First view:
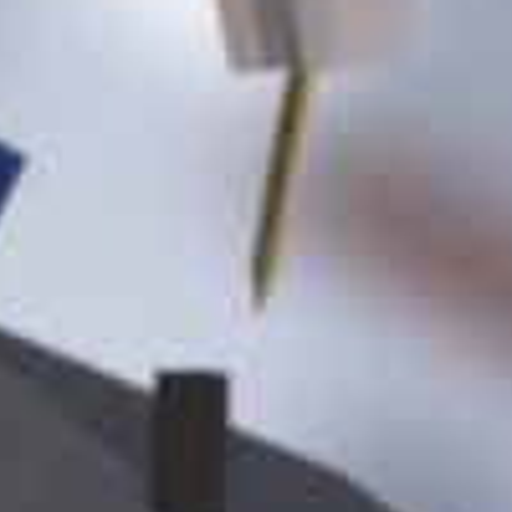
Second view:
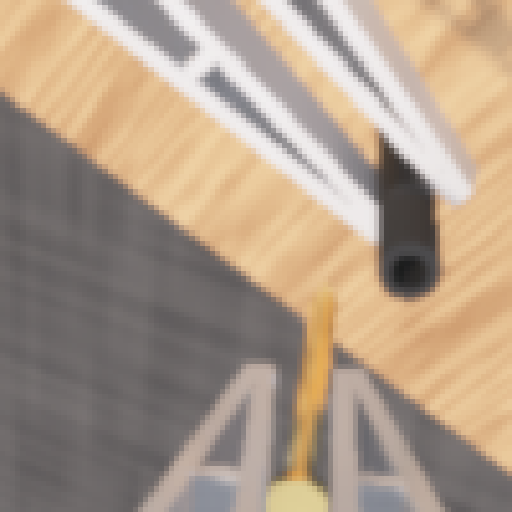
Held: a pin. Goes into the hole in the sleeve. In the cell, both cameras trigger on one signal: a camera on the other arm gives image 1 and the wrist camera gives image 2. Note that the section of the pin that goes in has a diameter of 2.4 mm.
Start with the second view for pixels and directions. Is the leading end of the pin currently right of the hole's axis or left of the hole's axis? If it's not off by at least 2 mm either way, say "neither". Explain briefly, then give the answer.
Leading end at (327, 282), hole at (409, 272)
Gap along the axis ≈ 4.9 mm
Pushed straight in, it lands at (328, 258)
Its miss has a component of 81.2 px left
Scale that way ≈ 10.65 px/mm
Offset = 81.2 / 10.65 = 7.6 mm
Answer: left
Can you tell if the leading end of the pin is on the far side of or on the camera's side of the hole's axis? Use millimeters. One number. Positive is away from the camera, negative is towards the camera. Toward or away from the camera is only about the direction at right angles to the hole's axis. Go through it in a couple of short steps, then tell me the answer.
The second view: leading end at (327, 282), hole at (409, 272)
The first view: leading end at (257, 316), hole at (192, 371)
Let g be the gap along the axis, d the offset away from the second view's camera, and s the offset to the right in the second view
s ≈ -7.6 mm
In the second view it looks 0.5 mm out along the axis: 0.45 g + 0.89 d + 0.04 s = 0.5
In the first view it looks 4.3 mm out along the axis: 1.0 g + 0.07 d + 0.06 s = 4.3
Solving: g = 4.9 mm, d = -1.6 mm
Answer: -1.6
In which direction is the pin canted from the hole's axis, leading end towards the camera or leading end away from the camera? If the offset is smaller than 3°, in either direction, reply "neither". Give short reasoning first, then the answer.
If it were straight, the pin would be seen about 27° from end-on
It's seen about 35° from end-on
Its back end leans 35 - 27 = 8° away from the camera, so its leading end points towards the camera
Answer: towards
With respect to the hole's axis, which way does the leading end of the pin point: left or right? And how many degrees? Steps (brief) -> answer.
Leading end at (327, 282)
30 mm back along its center line: (296, 496)
If it were straight, that would be at (319, 458)
The difference has a component of 24.1 px left
At about 12.69 px/mm, that's 24.1 / 12.69 = 1.9 mm
Its back end leans asin(1.9 / 30) = 4° that way, so its leading end points right
Answer: 4° right
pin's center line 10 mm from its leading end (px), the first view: (282, 181)
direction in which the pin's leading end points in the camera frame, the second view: [0.13, -0.64, 0.76]
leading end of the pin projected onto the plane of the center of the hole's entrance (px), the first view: (253, 382)
